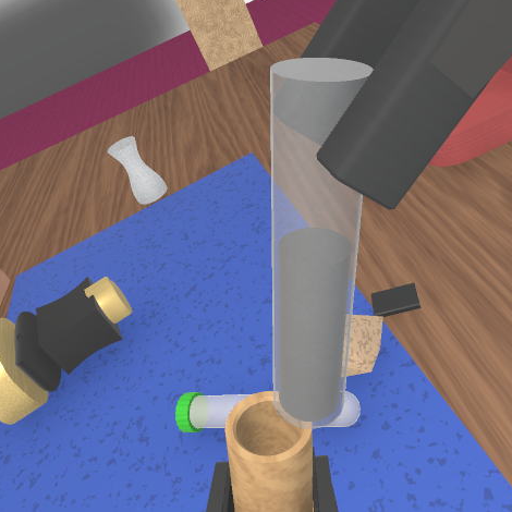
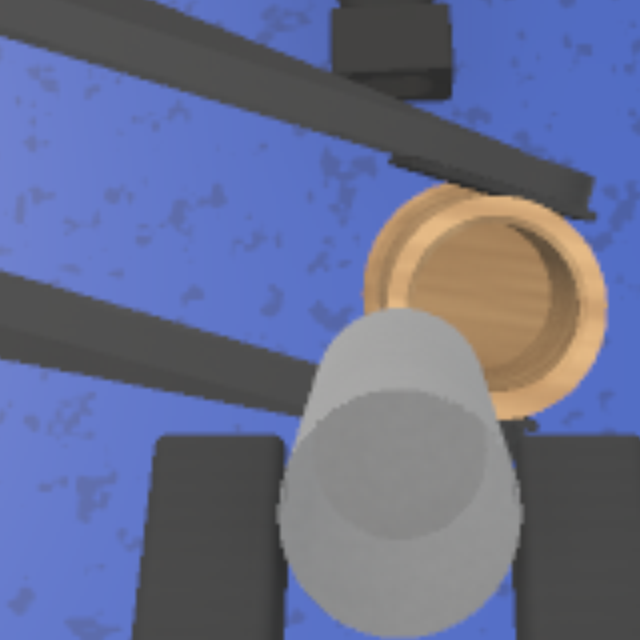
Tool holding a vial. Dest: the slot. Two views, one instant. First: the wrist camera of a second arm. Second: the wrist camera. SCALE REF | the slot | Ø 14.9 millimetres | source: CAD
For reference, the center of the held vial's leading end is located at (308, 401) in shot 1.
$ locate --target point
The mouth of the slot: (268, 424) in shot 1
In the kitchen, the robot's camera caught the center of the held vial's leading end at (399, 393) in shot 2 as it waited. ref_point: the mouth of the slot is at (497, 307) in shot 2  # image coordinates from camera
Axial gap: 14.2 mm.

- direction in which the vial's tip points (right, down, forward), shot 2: [0.00, 0.12, 0.99]
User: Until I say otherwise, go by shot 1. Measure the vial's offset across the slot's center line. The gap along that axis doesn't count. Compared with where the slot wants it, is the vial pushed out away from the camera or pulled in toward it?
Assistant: Pulled in
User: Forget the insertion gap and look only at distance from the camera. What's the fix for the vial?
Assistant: Move it away from the camera.
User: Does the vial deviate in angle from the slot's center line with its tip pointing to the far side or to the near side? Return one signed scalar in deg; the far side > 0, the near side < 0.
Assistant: 1
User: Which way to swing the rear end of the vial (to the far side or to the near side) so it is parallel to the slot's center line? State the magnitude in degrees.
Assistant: far side, 1 degree
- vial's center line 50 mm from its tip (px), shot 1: (317, 175)
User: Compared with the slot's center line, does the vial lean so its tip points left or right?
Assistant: left
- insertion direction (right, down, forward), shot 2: [-0.03, 0.14, 0.99]
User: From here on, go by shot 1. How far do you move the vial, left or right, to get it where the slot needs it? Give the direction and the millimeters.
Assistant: 8.7 mm left
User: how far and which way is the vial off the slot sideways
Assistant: 8.7 mm right
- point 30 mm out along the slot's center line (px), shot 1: (262, 319)
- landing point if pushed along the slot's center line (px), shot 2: (394, 381)
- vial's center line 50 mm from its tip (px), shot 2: (399, 475)
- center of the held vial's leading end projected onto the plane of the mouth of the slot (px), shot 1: (309, 449)
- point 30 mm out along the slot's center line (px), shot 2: (524, 325)
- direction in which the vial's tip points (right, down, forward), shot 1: [-0.01, 0.87, 0.49]
